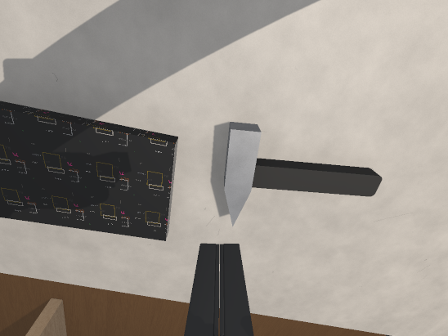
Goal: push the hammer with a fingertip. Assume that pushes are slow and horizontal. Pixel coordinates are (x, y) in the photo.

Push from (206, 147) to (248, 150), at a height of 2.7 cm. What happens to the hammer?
It slides, and turns clockwise by about 25° (seen from above).

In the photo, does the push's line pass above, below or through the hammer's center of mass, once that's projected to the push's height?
Above it

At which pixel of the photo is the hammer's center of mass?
(244, 170)
